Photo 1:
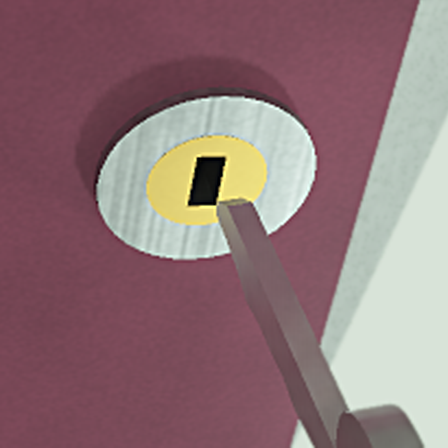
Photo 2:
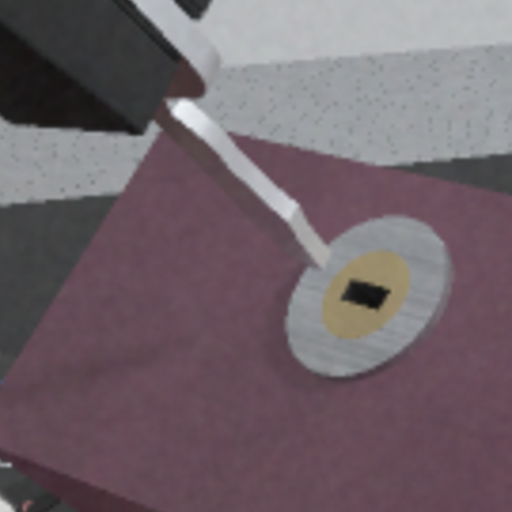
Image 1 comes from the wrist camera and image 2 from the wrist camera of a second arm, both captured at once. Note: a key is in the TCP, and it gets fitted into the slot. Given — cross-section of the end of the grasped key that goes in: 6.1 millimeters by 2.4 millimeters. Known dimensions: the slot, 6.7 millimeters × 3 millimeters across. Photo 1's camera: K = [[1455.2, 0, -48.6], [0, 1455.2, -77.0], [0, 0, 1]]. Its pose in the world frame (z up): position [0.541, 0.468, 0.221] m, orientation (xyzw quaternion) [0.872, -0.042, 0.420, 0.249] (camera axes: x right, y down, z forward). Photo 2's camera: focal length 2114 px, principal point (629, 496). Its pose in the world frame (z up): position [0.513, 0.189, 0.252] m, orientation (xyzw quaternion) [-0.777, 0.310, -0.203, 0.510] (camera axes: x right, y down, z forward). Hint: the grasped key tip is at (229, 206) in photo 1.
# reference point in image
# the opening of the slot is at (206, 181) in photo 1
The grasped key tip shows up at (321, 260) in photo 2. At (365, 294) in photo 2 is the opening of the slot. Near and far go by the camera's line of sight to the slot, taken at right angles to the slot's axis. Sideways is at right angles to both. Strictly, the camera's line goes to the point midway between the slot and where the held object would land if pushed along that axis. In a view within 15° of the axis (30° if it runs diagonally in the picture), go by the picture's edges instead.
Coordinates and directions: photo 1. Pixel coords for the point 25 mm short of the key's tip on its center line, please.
(323, 419)

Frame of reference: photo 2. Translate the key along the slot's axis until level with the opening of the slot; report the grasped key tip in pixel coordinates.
(350, 288)

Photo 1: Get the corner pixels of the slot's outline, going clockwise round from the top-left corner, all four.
(196, 156), (226, 155), (216, 205), (187, 205)

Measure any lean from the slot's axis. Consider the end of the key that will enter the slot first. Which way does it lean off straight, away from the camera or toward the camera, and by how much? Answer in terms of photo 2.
Toward the camera, 4°

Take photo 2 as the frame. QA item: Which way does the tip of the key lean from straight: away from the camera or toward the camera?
The tip leans 4° toward the camera.

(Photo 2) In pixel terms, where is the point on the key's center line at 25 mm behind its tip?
(189, 124)

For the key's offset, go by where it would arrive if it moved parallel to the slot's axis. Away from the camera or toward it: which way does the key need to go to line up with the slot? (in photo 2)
toward

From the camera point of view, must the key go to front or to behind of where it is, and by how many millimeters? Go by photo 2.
To front, 3 mm

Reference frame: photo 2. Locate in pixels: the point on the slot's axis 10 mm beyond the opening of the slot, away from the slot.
(318, 248)

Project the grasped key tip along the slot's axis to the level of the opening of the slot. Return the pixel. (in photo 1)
(213, 161)

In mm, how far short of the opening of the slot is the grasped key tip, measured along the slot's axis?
6 mm

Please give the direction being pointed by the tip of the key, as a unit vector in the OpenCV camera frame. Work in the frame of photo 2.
[0.46, 0.50, 0.73]

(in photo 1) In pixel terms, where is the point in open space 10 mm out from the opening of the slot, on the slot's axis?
(231, 256)

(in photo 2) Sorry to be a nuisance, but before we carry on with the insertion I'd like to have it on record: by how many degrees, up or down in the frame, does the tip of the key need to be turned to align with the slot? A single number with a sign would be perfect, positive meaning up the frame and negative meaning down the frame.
+2°

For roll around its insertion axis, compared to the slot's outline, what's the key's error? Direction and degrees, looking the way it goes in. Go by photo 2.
Counterclockwise 7°

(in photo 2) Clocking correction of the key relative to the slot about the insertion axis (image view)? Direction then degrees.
CW 7 deg

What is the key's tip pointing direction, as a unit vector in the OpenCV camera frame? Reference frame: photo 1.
[-0.14, -0.51, 0.85]

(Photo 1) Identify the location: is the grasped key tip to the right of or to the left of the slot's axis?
right
